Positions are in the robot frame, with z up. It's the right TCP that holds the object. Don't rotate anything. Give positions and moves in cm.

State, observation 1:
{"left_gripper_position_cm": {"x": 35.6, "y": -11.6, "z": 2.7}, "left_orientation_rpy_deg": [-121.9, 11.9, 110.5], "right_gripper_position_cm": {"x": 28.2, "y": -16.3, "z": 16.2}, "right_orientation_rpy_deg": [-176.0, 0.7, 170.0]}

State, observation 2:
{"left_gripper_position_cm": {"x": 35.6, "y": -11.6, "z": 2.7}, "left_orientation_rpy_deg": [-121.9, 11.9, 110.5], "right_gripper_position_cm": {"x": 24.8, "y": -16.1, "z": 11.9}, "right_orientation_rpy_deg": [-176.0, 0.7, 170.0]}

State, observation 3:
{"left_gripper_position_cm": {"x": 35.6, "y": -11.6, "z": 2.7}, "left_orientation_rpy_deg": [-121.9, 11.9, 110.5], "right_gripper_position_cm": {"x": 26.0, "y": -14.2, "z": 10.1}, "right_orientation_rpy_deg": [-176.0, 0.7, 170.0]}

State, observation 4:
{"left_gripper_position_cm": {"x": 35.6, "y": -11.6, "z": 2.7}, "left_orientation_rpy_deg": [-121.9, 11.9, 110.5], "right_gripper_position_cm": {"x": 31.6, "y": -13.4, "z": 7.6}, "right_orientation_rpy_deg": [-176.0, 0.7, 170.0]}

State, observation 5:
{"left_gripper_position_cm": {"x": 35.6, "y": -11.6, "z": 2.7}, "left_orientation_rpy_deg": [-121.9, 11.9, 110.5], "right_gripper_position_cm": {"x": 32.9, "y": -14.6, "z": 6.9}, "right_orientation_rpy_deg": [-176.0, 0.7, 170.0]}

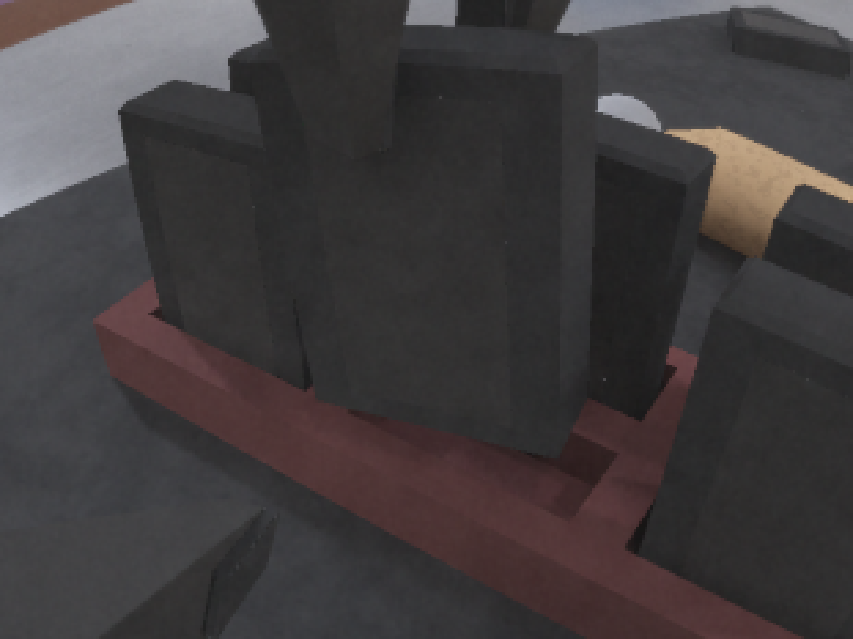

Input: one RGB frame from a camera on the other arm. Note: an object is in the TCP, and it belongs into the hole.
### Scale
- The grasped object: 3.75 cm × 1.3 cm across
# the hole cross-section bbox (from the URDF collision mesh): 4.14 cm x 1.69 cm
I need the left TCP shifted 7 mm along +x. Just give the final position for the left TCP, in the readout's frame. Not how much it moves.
{"x": 36.3, "y": -11.6, "z": 2.7}
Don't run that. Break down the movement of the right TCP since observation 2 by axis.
{"x": 8.1, "y": 1.5, "z": -5.0}
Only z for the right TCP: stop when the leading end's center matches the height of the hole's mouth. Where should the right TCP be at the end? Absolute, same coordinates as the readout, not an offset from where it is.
{"x": 32.9, "y": -14.6, "z": 5.8}
